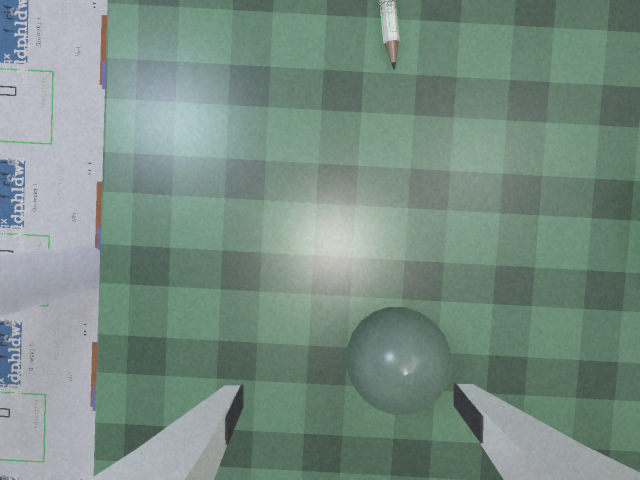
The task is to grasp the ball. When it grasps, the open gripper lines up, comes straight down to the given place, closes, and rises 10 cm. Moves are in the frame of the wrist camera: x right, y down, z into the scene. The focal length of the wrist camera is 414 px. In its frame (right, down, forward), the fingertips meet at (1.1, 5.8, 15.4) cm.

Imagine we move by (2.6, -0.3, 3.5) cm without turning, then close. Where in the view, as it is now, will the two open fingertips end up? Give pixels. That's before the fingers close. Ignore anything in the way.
(313, 360) and (484, 359)

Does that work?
Yes

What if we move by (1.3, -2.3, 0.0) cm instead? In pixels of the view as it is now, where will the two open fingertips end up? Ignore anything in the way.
(277, 334) and (487, 333)

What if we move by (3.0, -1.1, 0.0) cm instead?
(324, 366) and (534, 364)

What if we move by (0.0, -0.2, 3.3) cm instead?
(257, 363) and (429, 362)

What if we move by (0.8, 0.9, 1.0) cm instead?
(267, 408) and (464, 406)

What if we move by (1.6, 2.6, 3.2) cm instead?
(292, 427) and (466, 426)

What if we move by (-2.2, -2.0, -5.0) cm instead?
(118, 391) and (428, 389)

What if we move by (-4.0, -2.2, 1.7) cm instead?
(154, 325) and (343, 324)
